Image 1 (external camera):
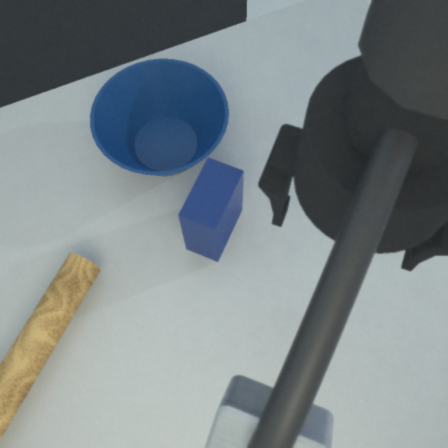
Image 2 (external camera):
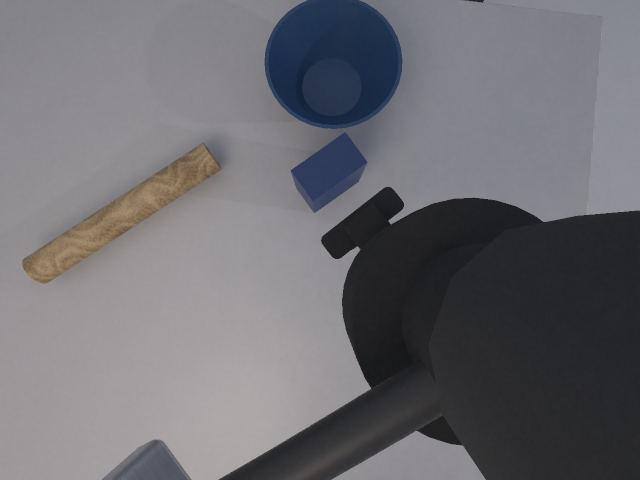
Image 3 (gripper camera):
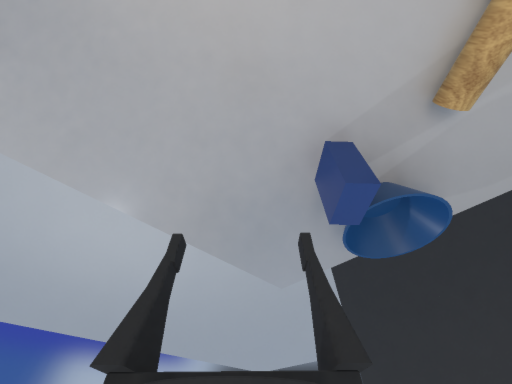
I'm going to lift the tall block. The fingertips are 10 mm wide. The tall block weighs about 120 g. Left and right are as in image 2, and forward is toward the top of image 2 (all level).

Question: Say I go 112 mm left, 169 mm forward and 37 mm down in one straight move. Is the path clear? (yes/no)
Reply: yes
